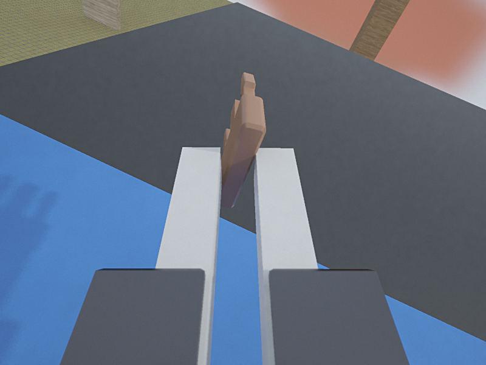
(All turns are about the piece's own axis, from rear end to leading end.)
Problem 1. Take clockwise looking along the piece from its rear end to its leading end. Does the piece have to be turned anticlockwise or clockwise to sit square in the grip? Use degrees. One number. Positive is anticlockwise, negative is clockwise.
16
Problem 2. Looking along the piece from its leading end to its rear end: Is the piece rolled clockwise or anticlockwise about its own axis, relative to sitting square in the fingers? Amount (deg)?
16° anticlockwise
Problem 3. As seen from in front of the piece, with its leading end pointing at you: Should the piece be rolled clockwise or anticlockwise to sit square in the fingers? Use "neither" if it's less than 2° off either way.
clockwise
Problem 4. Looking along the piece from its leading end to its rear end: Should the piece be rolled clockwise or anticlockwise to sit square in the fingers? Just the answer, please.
clockwise
